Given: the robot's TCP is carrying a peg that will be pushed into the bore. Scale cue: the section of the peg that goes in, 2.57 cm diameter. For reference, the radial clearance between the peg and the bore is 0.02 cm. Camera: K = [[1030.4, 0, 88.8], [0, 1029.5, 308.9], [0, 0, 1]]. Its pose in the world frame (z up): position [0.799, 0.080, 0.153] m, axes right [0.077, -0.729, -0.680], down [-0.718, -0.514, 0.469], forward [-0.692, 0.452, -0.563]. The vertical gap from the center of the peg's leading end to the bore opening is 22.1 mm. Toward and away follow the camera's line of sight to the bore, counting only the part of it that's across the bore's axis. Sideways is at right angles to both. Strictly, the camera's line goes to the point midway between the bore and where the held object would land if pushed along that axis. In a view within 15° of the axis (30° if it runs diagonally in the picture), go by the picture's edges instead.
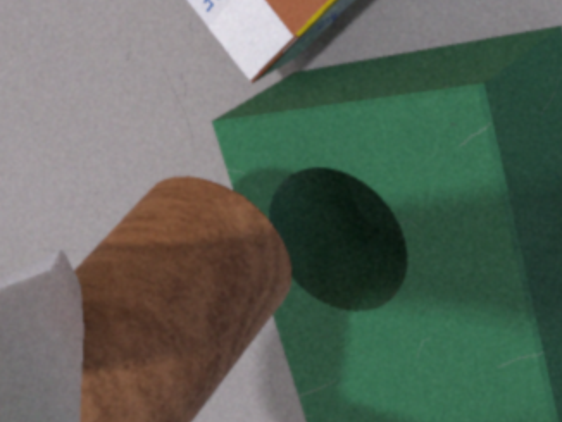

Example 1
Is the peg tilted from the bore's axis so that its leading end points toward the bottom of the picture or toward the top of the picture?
Up
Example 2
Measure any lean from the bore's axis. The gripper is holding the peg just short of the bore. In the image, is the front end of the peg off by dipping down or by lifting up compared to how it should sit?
up
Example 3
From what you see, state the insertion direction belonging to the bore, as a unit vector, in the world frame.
[0.00, 0.00, -1.00]
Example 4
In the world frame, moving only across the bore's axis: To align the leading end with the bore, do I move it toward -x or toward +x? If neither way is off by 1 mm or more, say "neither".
-x
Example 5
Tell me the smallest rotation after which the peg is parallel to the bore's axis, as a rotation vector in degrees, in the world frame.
[-8, 9, 0]
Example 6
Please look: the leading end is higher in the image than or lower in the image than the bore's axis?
Higher
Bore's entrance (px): [334, 241]
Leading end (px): [220, 239]
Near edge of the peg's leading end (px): [259, 209]
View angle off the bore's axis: 43°
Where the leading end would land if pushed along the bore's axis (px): [303, 180]
